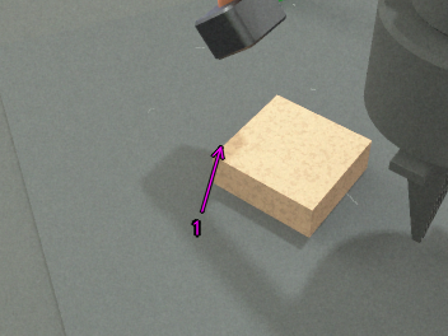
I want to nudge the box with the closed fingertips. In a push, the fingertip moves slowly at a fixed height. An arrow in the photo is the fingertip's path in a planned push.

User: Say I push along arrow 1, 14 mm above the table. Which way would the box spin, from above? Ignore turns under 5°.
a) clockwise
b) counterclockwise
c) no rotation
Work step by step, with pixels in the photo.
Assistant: The push goes from (202, 211) to (220, 147).
In the photo, it goes mostly up.
The center of mass is at (292, 162).
The push's line passes left of the center of mass.
Pushing up, left of the center of mass, turns it clockwise.
Answer: a
